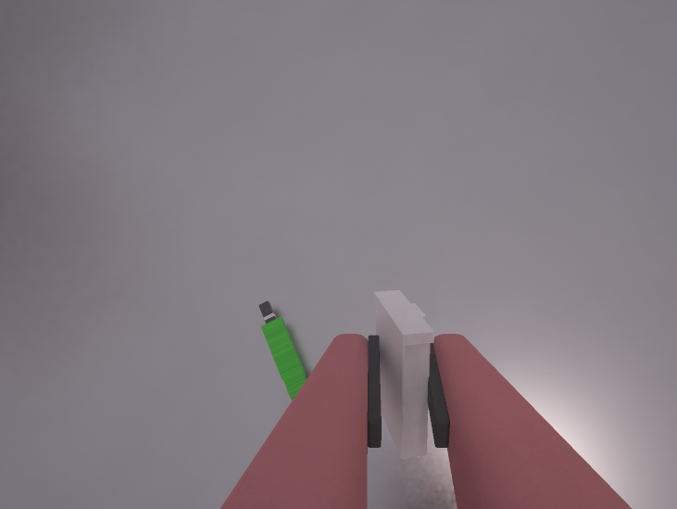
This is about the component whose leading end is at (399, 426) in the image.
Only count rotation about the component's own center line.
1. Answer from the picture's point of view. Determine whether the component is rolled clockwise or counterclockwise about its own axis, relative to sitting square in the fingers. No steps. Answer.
counterclockwise
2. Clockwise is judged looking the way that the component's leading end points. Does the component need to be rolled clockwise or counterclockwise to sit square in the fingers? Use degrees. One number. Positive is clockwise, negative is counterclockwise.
13
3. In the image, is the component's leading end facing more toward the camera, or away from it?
away
